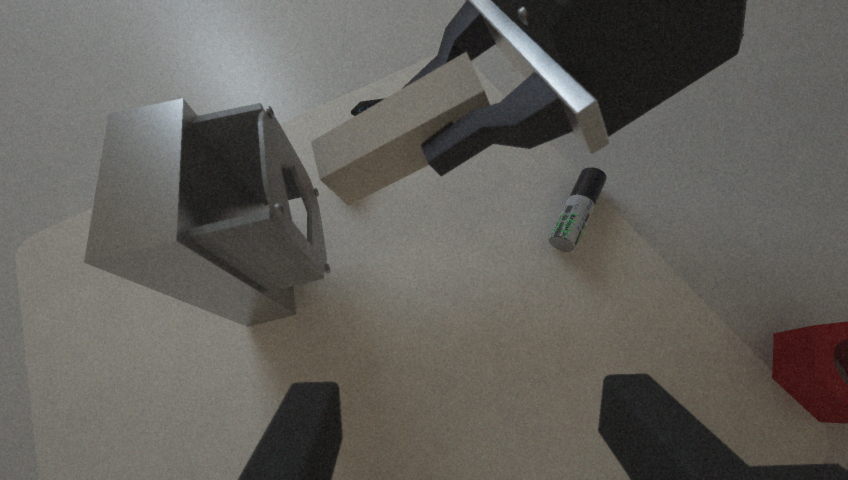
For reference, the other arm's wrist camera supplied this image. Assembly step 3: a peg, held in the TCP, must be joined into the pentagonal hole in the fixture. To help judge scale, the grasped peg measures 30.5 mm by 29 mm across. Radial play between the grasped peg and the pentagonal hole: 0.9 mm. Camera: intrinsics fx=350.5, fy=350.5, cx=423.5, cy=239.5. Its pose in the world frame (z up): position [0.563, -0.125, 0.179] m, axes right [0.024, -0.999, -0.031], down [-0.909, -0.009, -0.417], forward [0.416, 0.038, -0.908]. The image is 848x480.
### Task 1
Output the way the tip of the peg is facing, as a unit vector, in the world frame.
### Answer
[-0.27, 0.89, -0.37]
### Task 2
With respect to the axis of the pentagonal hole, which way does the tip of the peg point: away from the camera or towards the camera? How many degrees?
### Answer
Away, 17°
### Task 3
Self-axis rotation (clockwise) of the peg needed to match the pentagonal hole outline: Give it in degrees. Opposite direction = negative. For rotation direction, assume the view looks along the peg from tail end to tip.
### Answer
-13
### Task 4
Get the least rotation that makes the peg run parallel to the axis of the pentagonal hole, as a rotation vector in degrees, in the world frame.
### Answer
[21, 6, -1]
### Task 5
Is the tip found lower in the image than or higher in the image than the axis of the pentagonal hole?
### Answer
Higher
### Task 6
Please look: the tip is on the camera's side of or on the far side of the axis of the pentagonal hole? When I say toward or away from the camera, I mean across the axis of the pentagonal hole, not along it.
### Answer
Far side
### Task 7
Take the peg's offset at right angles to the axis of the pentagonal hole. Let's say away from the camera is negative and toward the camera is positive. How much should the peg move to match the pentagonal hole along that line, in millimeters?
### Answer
+17.6 mm
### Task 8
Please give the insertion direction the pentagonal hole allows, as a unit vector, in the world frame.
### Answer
[-0.27, 0.96, 0.00]
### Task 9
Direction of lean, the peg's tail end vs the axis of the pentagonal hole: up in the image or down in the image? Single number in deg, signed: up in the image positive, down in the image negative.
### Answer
14
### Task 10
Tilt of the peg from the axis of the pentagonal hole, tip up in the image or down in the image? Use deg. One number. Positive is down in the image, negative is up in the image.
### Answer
14
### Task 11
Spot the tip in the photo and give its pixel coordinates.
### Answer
(334, 172)
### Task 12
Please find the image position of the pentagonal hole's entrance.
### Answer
(299, 202)
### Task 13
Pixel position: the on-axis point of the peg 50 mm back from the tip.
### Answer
(434, 118)
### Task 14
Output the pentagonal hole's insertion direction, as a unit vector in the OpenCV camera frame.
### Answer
[-0.97, 0.24, -0.08]
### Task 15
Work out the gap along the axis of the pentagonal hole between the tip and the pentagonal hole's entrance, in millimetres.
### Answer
14.0 mm
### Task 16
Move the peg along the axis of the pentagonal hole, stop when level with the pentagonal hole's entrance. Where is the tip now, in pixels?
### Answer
(302, 179)
